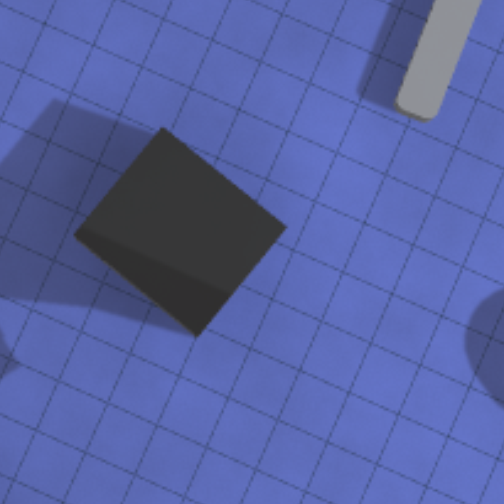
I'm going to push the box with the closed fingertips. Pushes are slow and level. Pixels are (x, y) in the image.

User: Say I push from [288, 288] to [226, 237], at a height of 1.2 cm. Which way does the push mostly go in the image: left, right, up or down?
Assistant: left

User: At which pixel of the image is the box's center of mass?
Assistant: [180, 234]

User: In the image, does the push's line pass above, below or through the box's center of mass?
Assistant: Above it

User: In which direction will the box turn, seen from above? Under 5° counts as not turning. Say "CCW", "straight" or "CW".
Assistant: CCW
